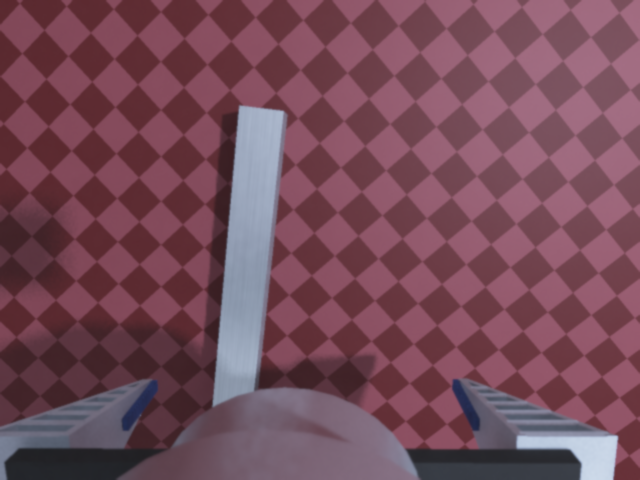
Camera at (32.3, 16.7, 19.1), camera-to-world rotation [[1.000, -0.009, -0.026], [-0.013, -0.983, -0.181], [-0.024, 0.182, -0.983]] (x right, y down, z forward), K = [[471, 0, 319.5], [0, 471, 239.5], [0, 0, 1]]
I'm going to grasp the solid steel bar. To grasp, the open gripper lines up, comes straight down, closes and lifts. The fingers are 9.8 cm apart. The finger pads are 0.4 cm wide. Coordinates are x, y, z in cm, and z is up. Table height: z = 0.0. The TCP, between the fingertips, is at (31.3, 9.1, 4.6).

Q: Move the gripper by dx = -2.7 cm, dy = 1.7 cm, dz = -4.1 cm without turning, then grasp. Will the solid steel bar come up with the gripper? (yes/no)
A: yes

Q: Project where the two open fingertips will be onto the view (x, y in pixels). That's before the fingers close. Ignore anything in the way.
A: (127, 299) and (362, 297)

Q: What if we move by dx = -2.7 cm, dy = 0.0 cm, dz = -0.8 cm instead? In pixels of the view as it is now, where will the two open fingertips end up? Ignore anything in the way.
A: (91, 373) and (368, 372)

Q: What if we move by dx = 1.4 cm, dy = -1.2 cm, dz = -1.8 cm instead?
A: (214, 391) and (476, 390)
